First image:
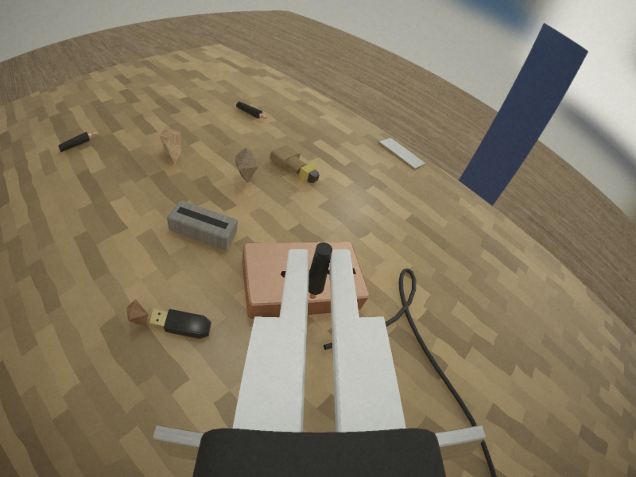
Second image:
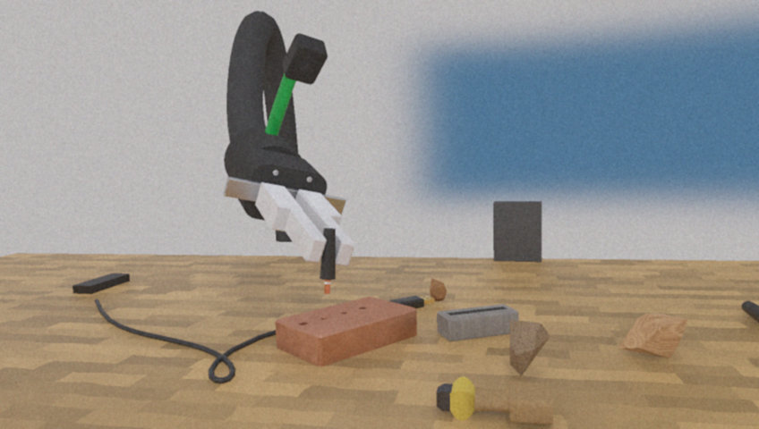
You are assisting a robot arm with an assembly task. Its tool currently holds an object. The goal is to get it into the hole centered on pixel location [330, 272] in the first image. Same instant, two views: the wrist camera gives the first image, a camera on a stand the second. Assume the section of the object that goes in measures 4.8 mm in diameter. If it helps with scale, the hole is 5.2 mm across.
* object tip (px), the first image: (312, 296)
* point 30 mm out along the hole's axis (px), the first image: (341, 247)
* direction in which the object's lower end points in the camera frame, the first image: [-0.15, 0.68, 0.72]
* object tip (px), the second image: (327, 293)
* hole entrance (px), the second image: (324, 318)
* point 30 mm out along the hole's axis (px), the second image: (322, 277)
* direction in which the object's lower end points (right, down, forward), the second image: [-0.05, 1.00, 0.07]
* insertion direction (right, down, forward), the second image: [0.03, 0.99, 0.11]
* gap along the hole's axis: 9.9 mm
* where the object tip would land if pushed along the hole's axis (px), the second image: (327, 305)
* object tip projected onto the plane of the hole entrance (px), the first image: (309, 303)
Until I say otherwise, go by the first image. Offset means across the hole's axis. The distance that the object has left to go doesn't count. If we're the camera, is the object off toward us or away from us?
toward us
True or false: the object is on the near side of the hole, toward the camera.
True
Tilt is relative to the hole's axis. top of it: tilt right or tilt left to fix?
right
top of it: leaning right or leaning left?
left
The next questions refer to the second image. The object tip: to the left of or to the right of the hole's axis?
right
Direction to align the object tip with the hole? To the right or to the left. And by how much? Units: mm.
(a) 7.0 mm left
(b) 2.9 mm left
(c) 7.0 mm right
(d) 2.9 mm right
b
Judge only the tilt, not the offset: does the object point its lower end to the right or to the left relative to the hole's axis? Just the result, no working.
left
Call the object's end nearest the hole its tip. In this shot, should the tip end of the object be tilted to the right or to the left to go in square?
It should be tilted to the right.
